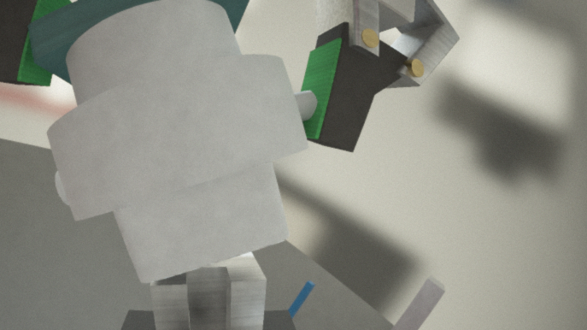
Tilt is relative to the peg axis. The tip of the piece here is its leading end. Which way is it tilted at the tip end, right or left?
right

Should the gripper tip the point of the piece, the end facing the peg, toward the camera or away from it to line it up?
Away from it

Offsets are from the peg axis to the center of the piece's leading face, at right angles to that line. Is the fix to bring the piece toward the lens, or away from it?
Away from the lens, 5 mm.

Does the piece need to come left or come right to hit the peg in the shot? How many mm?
Left, 1 mm
